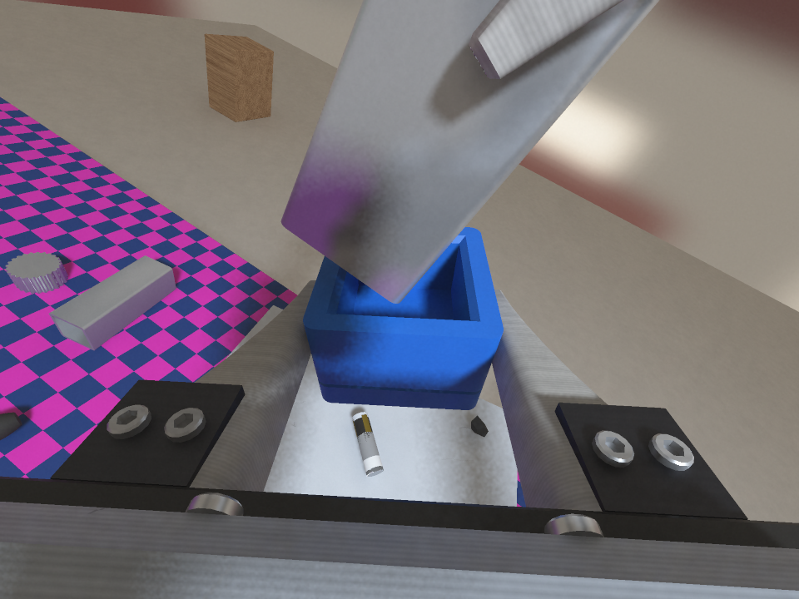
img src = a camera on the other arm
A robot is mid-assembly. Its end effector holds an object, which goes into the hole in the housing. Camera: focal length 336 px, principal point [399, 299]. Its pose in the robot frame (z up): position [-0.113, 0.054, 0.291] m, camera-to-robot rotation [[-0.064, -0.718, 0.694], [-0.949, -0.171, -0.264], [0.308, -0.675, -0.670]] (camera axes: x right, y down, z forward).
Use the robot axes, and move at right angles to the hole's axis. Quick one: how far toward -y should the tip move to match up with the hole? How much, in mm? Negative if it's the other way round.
9.2
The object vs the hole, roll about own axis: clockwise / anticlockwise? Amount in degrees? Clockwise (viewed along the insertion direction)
Clockwise, 17 degrees
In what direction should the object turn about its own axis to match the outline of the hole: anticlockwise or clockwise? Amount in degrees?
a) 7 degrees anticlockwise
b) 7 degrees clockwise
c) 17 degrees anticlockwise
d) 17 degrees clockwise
c
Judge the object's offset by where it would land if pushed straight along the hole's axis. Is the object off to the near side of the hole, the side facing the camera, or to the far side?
far
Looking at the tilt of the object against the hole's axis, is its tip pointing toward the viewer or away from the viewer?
Away
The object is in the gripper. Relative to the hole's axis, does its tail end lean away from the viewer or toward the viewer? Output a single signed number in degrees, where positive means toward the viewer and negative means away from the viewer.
4
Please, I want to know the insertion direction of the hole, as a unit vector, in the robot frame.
[-0.03, -0.28, -0.96]
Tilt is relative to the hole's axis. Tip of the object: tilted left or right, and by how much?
Left by 28°
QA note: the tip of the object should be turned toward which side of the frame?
Right
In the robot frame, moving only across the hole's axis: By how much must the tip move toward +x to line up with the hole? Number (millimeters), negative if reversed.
-2.3
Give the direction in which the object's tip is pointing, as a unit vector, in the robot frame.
[0.05, 0.21, -0.98]
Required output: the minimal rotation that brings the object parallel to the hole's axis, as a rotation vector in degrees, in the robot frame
[-28, 5, 0]
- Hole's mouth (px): [405, 269]
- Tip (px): [366, 234]
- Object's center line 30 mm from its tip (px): [437, 117]
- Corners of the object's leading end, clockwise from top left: [276, 221], [341, 178], [430, 244], [398, 307]
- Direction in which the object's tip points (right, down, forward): [-0.50, 0.59, 0.64]
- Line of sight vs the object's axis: 56 degrees
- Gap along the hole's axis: 8.9 mm
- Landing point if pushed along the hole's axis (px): [367, 264]
